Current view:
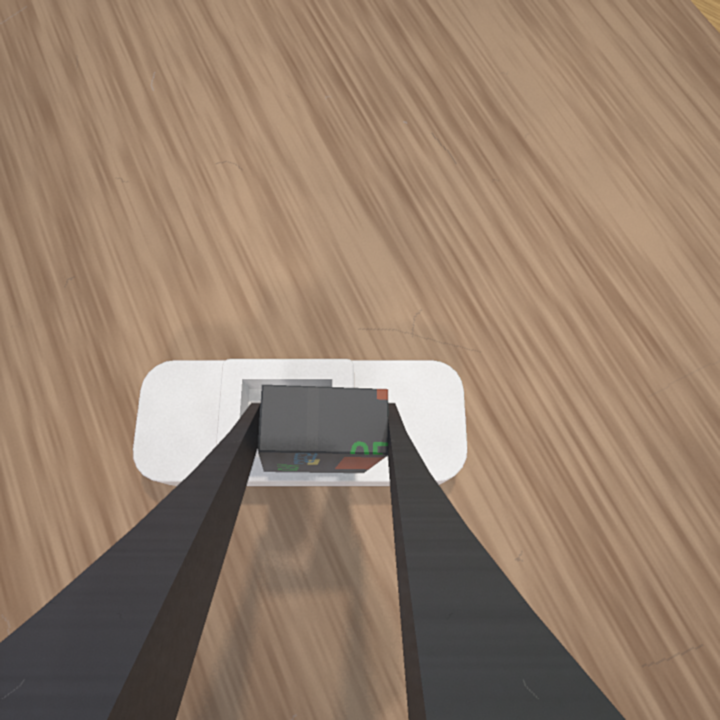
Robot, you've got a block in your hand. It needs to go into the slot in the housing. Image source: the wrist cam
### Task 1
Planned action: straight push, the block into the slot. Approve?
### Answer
Not yet. Swing the block's tail end 8 degrees left, pivoting on its leading end. Move the block 10.2 mm left and 15.6 mm up in the image. Then guide it straight in.
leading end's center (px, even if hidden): (314, 446)
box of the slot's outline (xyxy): [238, 378, 332, 427]
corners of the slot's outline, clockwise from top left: (242, 378), (332, 378), (331, 427), (238, 427)
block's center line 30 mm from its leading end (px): (322, 427)
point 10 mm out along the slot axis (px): (282, 394)
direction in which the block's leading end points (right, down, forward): [-0.13, 0.30, 0.94]
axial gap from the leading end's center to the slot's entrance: 11.8 mm
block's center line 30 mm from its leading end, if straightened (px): (304, 426)
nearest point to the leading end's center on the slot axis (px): (281, 393)
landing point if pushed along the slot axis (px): (317, 452)
